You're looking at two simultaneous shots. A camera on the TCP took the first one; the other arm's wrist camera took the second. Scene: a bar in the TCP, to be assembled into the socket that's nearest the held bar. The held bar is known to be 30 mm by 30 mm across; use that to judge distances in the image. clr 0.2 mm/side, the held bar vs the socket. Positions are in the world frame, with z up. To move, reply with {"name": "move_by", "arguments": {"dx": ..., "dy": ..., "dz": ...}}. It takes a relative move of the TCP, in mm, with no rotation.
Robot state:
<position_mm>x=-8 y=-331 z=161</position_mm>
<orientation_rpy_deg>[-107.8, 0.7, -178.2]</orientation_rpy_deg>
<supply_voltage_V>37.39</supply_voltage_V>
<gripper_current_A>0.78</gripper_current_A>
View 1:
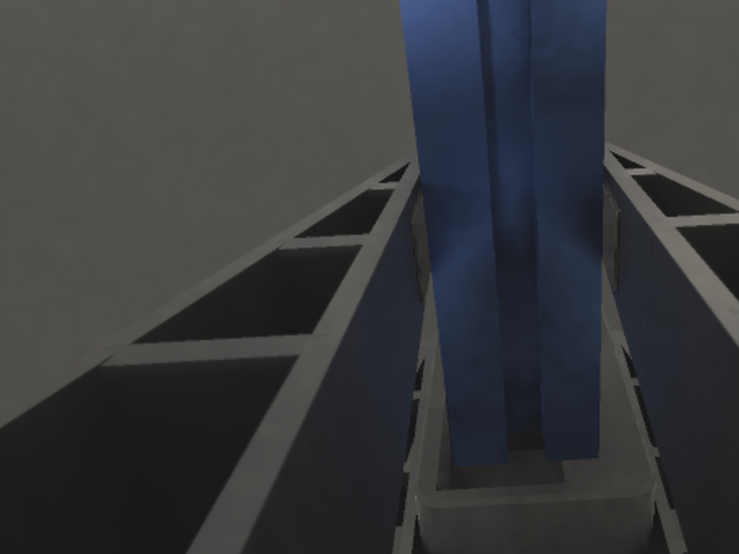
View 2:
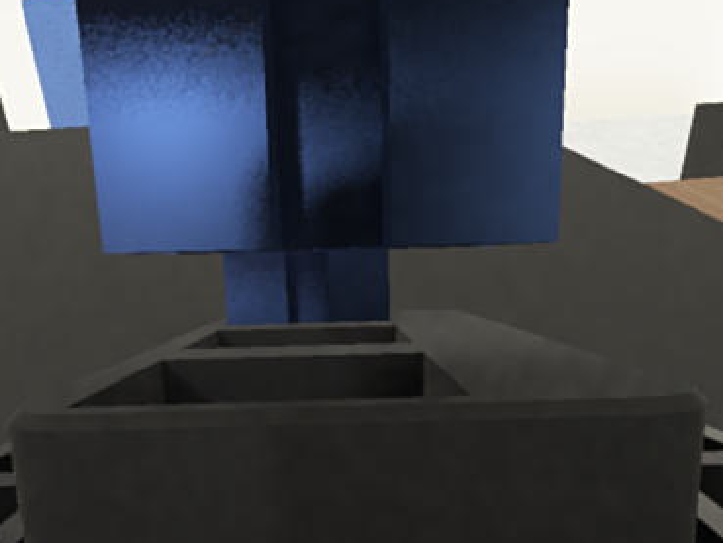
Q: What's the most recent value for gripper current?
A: 0.78 A
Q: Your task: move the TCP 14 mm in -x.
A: {"name": "move_by", "arguments": {"dx": -14, "dy": 0, "dz": 0}}
